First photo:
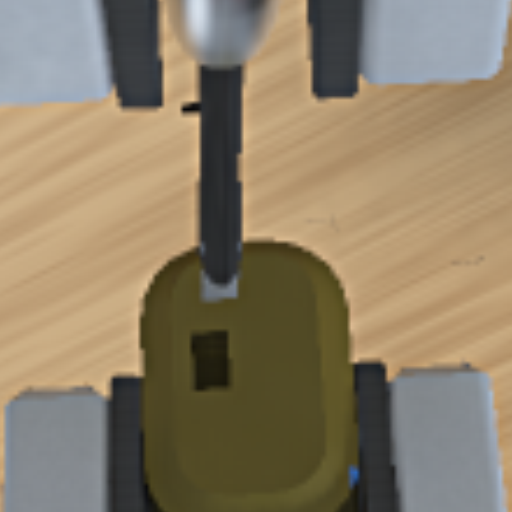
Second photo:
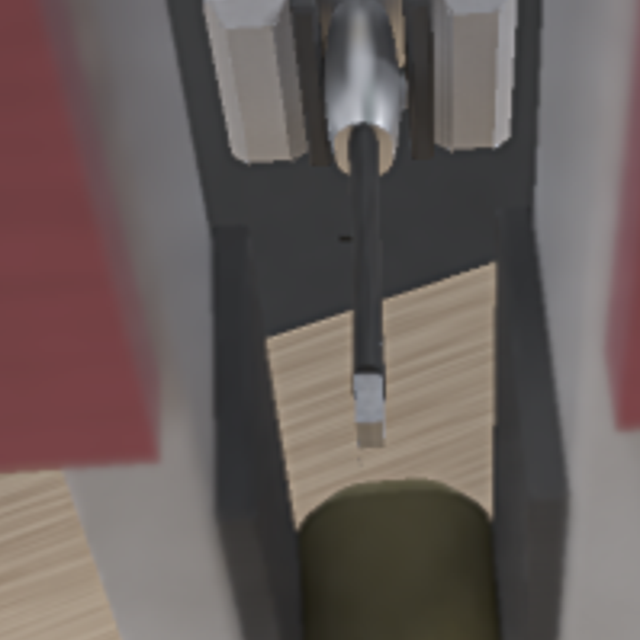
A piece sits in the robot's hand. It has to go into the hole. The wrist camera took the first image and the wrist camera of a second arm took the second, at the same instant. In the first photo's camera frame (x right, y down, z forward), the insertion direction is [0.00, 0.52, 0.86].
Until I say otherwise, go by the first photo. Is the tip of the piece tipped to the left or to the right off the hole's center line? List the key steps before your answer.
Tip at x=219, y=272
20 mm back along its center line: x=220, y=111
If it were straight, that would be at x=207, y=118
The difference has a component of 13.2 px to the right
At about 16.91 px/mm, that's 13.2 / 16.91 = 0.8 mm
Its tail end leans asin(0.8 / 20) = 2° that way, so its tip points to the left
Final answer: Left
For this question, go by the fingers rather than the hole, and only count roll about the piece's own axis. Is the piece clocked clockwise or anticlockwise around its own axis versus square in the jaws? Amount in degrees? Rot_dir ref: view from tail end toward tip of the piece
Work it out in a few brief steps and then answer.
Across its tip, its midline runs from x=202, y=273 to x=236, y=271
Square in the fingers, that would run from x=202, y=273 to x=236, y=272
So it's rolled about 0°
Final answer: 0°
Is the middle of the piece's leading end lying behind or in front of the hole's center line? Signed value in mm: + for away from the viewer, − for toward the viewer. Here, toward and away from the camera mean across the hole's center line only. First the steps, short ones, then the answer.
The first photo: tip at x=219, y=272, hole at x=210, y=360
The second photo: tip at x=370, y=435, hole at x=364, y=547
Let g be the gap along the axis, d the offset away from the first photo's camera, and s the offset to the right in the first photo
s ≈ 1.1 mm
In the first photo it looks 5.7 mm out along the axis: 0.42 g + 0.91 d - 0.01 s = 5.7
In the second photo it looks 9.3 mm out along the axis: 0.88 g - 0.48 d - 0.01 s = 9.3
Solving: g = 11.2 mm, d = 1.1 mm
Final answer: +1.1
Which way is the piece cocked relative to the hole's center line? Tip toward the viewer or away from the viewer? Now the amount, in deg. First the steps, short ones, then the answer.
Tip at x=219, y=272
20 mm back along its center line: x=220, y=111
If it were straight, that would be at x=207, y=118
The difference has a component of 5.8 px away from the viewer
At about 14.52 px/mm, that's 5.8 / 14.52 = 0.4 mm
Its tail end leans asin(0.4 / 20) = 1° that way, so its tip points toward the viewer
Final answer: Toward, 1°
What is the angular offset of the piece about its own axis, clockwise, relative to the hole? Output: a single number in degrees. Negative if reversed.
0
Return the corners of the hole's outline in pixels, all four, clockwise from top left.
x=191, y=332, x=227, y=330, x=230, y=388, x=193, y=390
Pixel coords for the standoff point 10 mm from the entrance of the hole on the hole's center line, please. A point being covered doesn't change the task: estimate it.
x=205, y=296
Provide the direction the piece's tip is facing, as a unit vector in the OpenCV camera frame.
[-0.04, 0.53, 0.84]
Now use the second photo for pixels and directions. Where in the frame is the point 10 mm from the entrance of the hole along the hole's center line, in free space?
x=357, y=441
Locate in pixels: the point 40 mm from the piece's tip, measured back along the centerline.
x=361, y=65
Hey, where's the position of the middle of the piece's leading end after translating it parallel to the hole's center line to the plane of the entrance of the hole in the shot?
x=378, y=553
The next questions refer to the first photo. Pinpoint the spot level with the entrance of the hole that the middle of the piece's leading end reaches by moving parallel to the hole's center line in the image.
x=225, y=345
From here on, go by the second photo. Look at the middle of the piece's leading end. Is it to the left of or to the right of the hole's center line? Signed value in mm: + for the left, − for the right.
-1.1
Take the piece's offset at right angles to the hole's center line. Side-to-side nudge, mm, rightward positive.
-1.1 mm
